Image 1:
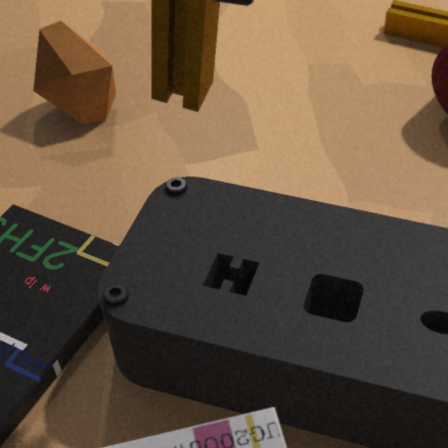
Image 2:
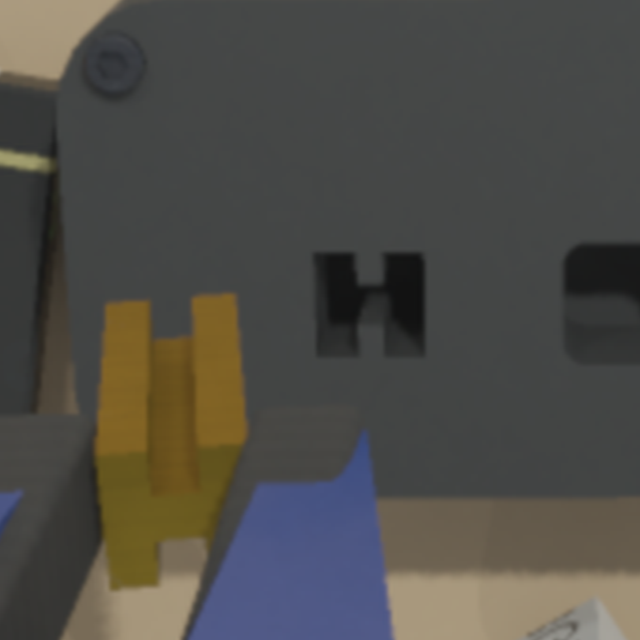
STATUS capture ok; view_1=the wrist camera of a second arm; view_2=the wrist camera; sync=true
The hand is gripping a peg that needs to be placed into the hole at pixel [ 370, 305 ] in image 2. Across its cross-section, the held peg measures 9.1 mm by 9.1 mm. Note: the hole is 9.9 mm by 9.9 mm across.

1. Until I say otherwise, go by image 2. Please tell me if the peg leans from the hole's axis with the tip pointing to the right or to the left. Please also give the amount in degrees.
Left, 9 deg
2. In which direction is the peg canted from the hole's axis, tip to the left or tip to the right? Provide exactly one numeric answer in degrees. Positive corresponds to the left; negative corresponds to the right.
+9
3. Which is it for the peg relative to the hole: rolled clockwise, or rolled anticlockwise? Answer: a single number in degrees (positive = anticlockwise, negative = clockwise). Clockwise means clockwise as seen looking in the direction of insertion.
+2
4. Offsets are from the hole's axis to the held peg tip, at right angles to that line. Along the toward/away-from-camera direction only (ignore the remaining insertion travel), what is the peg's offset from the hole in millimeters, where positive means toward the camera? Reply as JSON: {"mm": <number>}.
{"mm": 4.1}
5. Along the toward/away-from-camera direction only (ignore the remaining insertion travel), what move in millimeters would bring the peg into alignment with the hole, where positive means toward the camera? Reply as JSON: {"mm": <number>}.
{"mm": -4.1}
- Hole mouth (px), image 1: (231,273)
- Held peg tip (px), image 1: (182,90)
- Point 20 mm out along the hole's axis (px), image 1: (228,209)
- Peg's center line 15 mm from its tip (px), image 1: (185,24)
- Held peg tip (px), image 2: (176,357)
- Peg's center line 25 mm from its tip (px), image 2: (177,499)
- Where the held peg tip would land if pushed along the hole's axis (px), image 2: (243,215)
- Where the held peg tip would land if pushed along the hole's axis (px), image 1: (197,236)
